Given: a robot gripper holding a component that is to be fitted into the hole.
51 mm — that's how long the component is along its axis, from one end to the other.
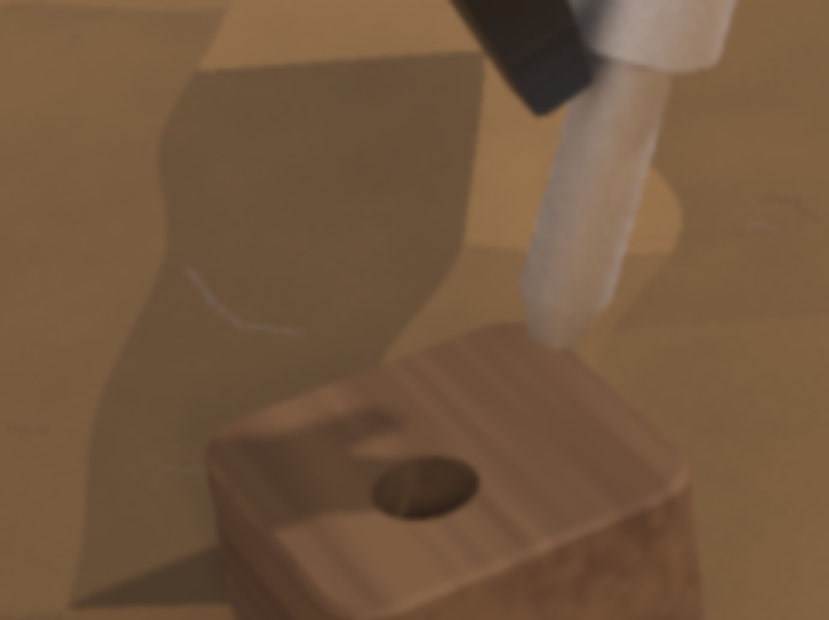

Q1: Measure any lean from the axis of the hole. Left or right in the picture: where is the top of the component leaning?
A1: Right
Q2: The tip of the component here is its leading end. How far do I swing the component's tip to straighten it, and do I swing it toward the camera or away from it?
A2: 6°, away from the camera
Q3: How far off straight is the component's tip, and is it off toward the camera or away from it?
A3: 6°, toward the camera
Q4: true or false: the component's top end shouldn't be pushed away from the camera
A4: true
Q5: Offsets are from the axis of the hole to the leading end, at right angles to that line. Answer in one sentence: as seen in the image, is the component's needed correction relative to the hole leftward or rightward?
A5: Its needed correction is leftward.
